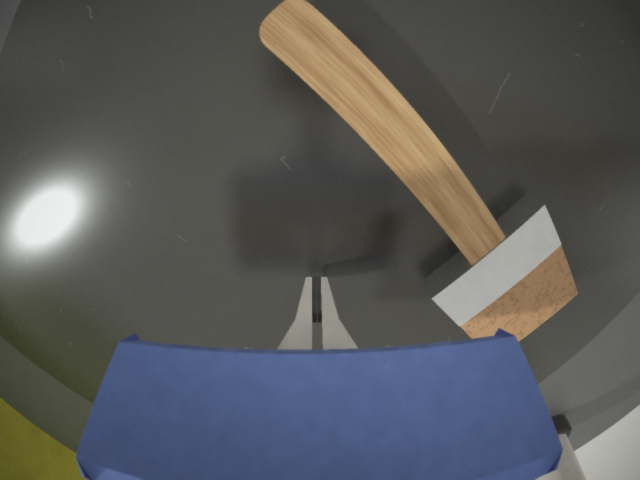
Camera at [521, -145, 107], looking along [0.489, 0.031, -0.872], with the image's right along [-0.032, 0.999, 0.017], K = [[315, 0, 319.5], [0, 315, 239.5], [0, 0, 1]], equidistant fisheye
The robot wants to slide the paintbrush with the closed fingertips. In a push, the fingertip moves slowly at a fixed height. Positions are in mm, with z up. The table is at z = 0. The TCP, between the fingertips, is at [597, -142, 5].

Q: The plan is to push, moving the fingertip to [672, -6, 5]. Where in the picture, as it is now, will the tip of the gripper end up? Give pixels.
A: [520, 367]

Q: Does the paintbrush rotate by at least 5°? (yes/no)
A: no
